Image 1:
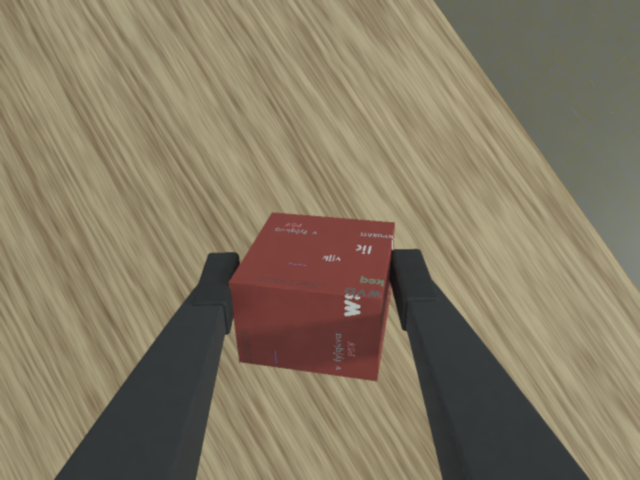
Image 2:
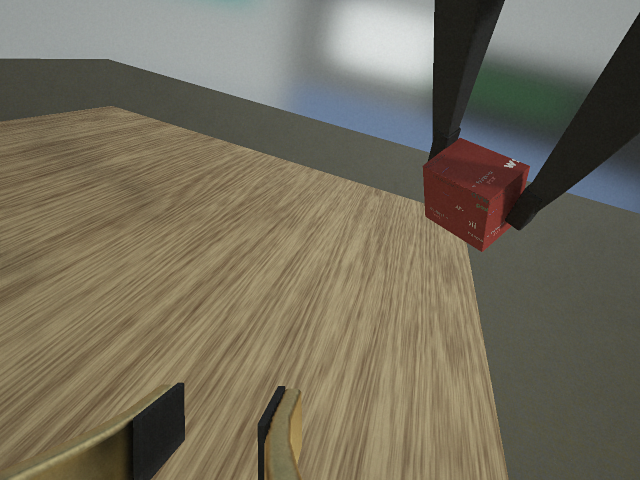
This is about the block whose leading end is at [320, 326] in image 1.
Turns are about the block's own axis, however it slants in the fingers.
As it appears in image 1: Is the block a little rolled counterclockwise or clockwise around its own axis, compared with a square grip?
Clockwise

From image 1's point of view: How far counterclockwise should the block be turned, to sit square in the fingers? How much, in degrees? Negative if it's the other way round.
+13

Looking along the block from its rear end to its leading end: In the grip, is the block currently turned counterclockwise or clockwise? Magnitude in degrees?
13° clockwise

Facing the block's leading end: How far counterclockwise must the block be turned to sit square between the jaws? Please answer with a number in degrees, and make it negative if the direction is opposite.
-13
